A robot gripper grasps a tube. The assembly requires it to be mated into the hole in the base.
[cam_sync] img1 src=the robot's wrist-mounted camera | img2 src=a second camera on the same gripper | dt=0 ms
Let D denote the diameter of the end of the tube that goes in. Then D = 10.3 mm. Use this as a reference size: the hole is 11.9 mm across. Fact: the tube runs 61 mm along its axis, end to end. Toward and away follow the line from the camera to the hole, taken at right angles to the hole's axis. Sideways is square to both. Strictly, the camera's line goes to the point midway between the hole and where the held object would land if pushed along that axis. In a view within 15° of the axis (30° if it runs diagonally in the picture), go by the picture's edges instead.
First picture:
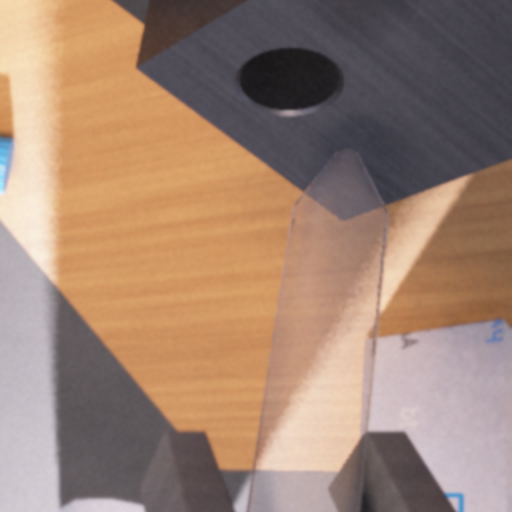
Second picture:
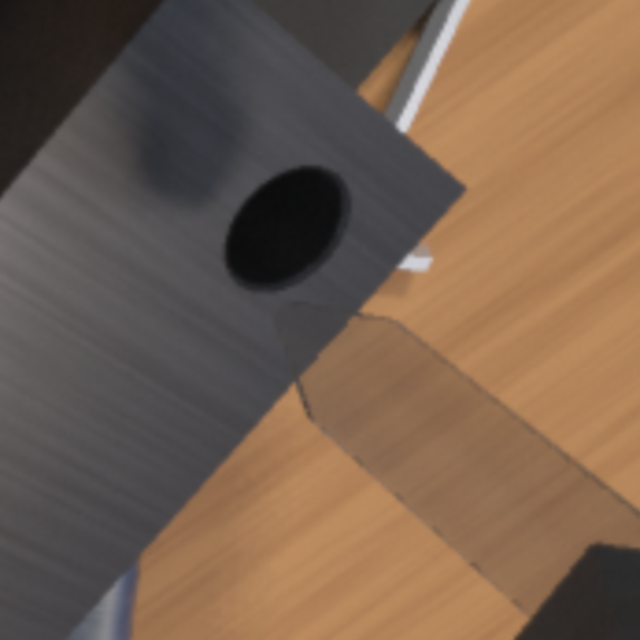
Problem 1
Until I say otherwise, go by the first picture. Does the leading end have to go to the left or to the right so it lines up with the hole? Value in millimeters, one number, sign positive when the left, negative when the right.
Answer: 7.4
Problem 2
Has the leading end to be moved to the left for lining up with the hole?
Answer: yes
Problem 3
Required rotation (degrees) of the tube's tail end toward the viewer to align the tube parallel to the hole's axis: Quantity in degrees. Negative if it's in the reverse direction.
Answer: 1.1
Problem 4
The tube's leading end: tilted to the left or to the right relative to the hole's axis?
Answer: right
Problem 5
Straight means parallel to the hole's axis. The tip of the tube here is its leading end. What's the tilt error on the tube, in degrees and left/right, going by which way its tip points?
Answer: 2.1° right
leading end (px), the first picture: (346, 155)
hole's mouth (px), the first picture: (288, 82)
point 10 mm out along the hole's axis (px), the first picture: (281, 140)
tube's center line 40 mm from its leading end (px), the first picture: (310, 445)
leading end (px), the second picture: (287, 314)
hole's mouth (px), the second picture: (288, 230)
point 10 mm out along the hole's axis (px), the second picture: (355, 289)
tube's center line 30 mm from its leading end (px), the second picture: (547, 533)
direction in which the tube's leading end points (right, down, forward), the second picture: [-0.41, -0.47, 0.78]
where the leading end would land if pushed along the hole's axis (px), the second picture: (214, 246)
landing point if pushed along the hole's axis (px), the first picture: (351, 89)
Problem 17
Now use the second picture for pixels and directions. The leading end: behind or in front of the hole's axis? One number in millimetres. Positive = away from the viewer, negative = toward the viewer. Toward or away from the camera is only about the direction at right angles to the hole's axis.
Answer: -5.3
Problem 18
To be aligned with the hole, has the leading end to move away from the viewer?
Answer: yes
